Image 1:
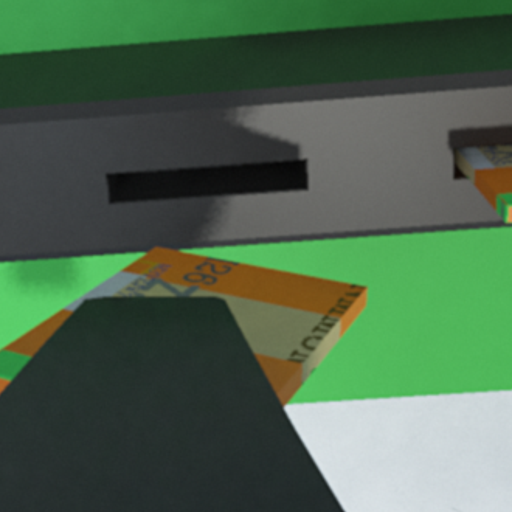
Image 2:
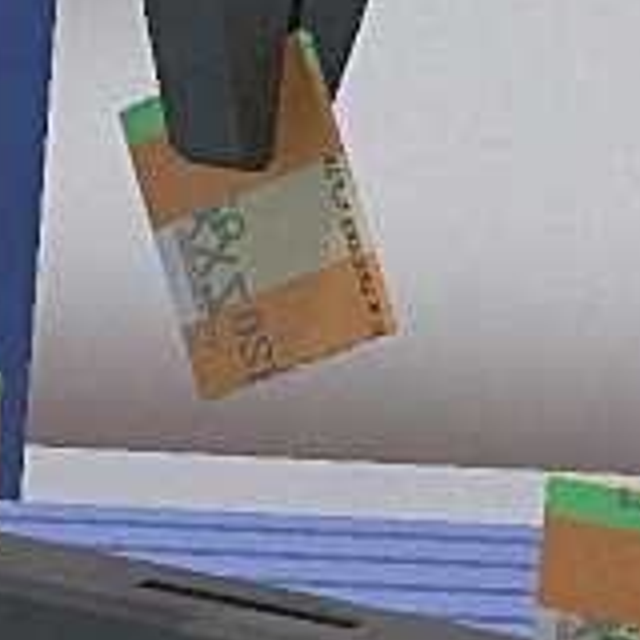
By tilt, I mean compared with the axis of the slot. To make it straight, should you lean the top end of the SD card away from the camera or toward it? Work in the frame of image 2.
toward
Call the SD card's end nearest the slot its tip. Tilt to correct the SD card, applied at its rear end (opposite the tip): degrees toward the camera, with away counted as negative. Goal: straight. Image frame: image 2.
16°
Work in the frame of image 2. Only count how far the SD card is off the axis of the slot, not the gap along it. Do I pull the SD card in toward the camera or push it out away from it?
Push it out away from the camera, 4.2 mm.
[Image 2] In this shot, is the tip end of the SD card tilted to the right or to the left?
It's tilted to the right.
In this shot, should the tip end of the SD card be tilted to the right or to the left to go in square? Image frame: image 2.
It should be tilted to the left.
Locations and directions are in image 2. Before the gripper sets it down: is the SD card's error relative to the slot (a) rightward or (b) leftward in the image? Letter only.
a
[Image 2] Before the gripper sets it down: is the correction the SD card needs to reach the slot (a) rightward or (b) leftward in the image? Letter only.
b
